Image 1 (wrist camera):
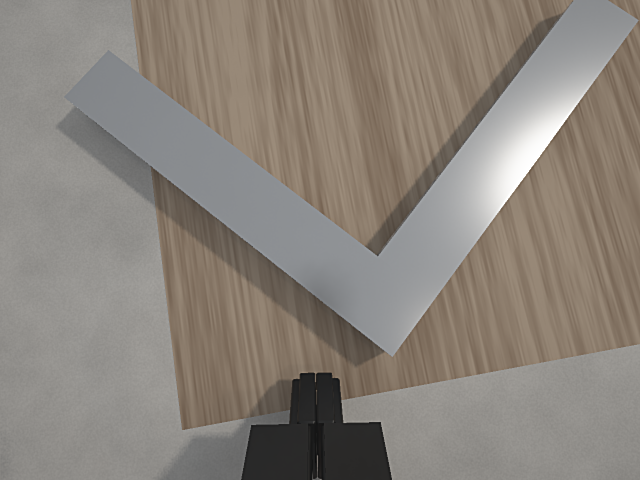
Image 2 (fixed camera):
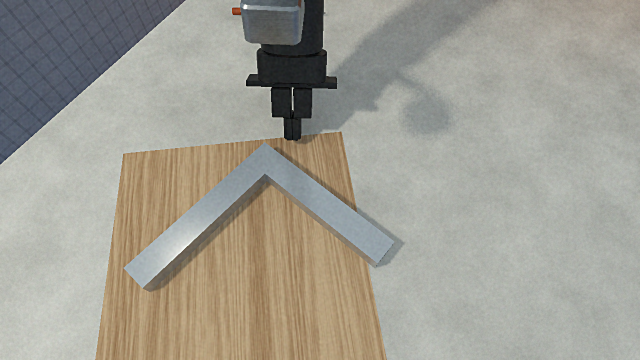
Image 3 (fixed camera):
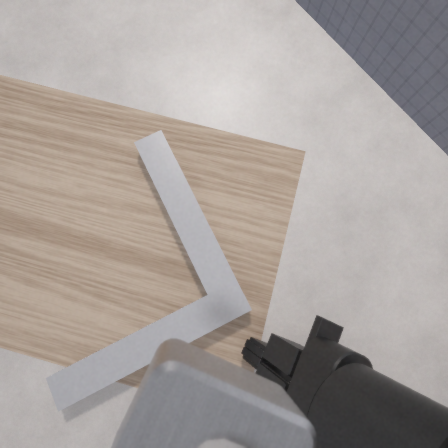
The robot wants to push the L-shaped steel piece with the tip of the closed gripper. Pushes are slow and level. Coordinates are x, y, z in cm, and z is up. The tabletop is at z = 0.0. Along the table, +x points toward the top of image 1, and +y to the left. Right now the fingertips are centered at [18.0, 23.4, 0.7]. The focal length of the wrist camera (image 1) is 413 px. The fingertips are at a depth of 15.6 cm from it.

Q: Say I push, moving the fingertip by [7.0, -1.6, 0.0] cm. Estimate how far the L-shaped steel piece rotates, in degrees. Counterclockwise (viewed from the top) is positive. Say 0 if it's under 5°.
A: 0
